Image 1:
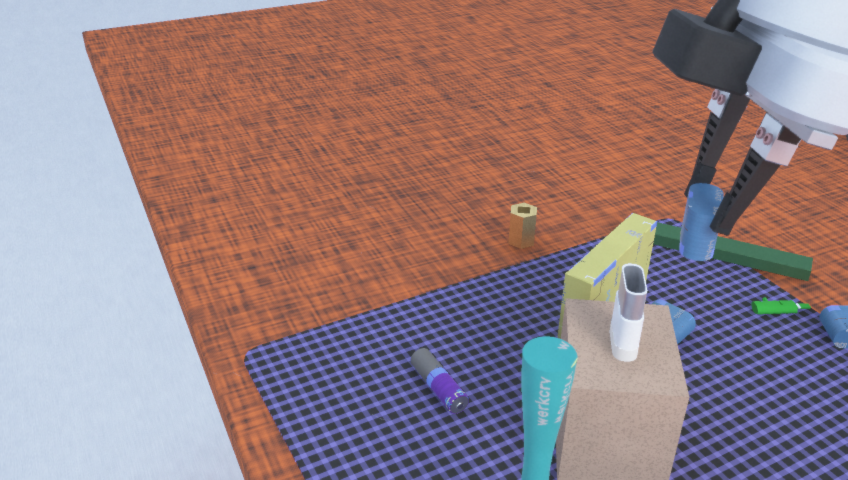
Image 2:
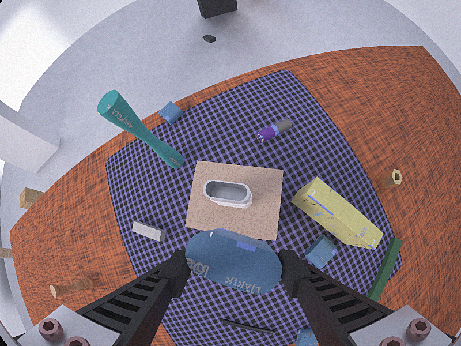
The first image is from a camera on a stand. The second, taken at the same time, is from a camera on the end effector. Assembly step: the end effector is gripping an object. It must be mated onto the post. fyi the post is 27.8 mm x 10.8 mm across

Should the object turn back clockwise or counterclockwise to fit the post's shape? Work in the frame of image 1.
counterclockwise
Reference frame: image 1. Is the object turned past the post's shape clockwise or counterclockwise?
clockwise
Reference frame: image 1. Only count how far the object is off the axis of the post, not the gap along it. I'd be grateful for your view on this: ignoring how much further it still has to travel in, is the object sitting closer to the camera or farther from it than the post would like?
farther
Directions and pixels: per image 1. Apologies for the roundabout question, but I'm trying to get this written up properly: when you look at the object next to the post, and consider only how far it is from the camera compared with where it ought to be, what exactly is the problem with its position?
It's too far from the camera
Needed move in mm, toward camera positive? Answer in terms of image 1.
20 mm
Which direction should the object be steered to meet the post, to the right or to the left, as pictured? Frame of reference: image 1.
It should be steered to the left.
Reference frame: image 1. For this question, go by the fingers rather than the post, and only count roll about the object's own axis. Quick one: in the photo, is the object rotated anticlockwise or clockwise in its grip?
It's rotated clockwise in its grip.
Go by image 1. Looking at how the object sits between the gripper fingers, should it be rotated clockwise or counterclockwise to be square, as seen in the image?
Counterclockwise
